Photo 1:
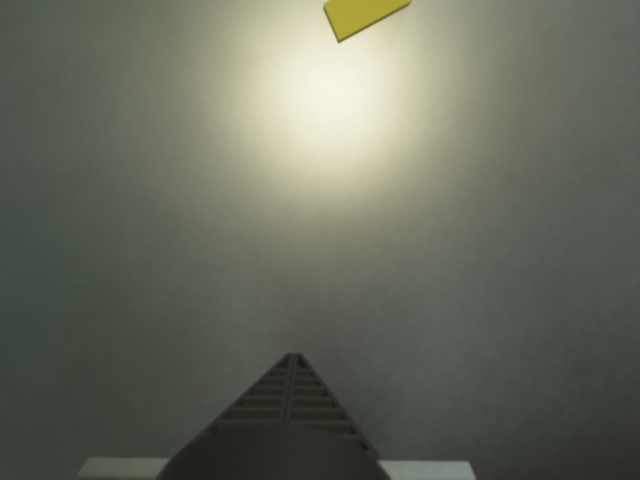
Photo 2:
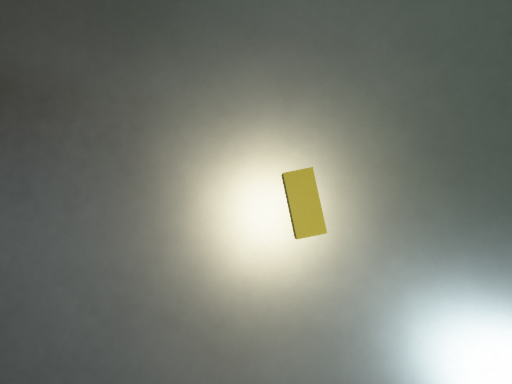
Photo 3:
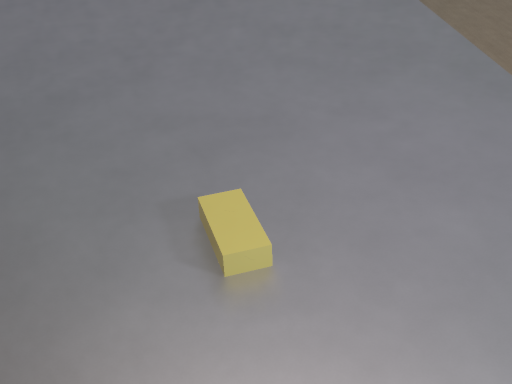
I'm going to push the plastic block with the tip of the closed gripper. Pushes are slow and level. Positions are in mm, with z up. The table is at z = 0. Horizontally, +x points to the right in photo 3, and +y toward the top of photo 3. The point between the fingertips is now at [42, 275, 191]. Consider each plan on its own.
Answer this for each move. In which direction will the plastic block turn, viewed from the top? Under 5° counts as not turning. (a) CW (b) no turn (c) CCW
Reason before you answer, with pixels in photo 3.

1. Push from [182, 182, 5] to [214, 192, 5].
Center of mass: [233, 229]
Path: [175, 256] to [234, 243]
Looking along the push, its line passes 10 mm right of the center of mass.
Pushing on the right turns it counterclockwise.
Answer: c

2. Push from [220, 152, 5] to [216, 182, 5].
Center of mass: [233, 229]
Path: [245, 291] to [237, 254]
The line of the push goes through the center of mass.
That leaves almost no lever to turn it.
Answer: b

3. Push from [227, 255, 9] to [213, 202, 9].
Center of mass: [233, 229]
Path: [258, 177] to [233, 226]
The line of the push goes through the center of mass.
The fingertip meets that side 58° from head-on, so it slides along it, and the force ends up right of the center of mass.
That turns it counterclockwise.
Answer: c

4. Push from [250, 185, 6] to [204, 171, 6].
Center of mass: [233, 229]
Path: [300, 248] to [215, 267]
Looking along the push, its line passes 27 mm left of the center of mass.
Pushing on the left turns it clockwise.
Answer: a

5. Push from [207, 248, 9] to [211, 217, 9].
Center of mass: [233, 229]
Path: [226, 184] to [231, 211]
The line of the push goes through the center of mass.
That leaves almost no lever to turn it.
Answer: b
